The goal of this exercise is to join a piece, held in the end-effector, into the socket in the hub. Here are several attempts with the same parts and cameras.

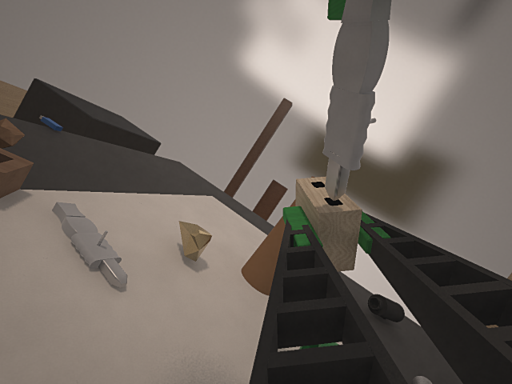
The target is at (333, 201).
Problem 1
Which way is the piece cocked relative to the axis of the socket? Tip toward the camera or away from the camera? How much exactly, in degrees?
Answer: 11.4° away

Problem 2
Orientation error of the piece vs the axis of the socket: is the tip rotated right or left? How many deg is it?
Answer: 4.0° left

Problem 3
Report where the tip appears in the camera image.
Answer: (333, 197)

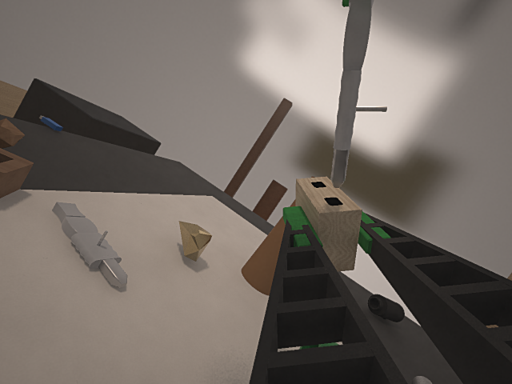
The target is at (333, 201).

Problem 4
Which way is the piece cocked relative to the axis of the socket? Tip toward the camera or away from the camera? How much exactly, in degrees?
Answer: 3.8° away

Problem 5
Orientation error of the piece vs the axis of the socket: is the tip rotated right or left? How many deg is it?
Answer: 2.3° left

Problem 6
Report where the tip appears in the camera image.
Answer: (336, 186)

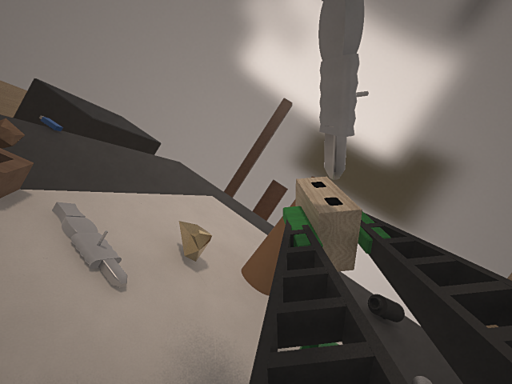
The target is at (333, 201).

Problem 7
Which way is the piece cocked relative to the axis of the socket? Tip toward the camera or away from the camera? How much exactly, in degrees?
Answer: 1.0° away

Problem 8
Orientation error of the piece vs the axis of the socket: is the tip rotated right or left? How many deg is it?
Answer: 2.1° right

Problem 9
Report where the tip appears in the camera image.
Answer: (333, 178)

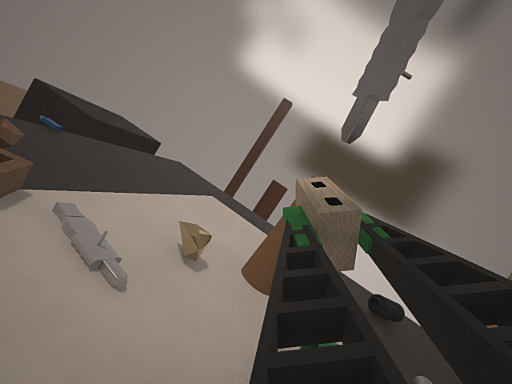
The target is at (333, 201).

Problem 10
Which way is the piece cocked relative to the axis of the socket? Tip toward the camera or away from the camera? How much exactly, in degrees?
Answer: 12.3° toward

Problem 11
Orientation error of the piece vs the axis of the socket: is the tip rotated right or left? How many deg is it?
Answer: 22.1° left

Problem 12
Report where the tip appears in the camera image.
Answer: (345, 142)

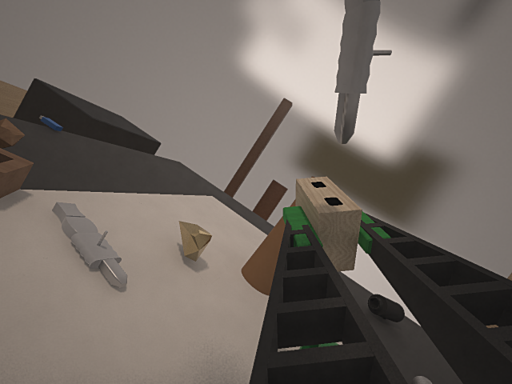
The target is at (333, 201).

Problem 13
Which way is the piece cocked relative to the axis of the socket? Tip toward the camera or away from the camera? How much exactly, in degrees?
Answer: 0.6° away

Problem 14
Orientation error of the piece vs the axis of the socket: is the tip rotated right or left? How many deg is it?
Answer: 2.9° left

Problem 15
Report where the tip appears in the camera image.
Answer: (342, 142)

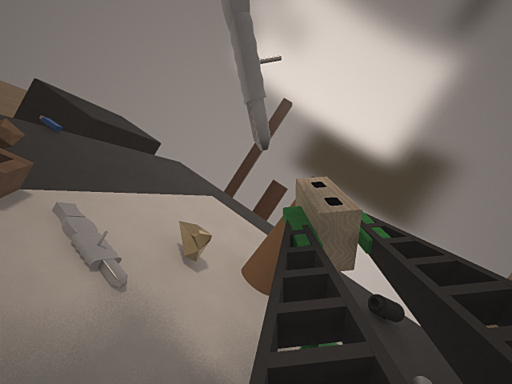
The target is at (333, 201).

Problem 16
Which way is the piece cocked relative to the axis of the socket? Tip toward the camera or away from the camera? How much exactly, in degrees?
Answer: 5.6° toward

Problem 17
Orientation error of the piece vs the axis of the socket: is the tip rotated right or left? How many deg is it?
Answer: 9.7° right

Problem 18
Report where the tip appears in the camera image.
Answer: (264, 150)

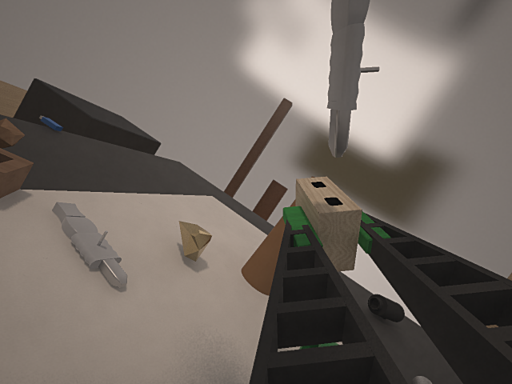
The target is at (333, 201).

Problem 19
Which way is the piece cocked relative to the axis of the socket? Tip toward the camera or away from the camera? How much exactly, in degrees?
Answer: 0.0°

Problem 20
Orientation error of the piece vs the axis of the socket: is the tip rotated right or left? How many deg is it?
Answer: 0.0°

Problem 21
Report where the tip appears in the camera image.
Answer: (336, 156)

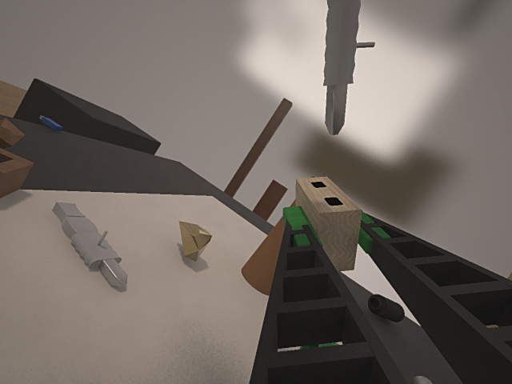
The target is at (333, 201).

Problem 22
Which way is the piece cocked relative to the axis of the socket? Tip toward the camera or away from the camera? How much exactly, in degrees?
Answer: 0.4° toward

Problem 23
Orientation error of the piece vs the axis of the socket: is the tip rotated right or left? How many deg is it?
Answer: 0.1° right

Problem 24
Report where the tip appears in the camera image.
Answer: (333, 134)
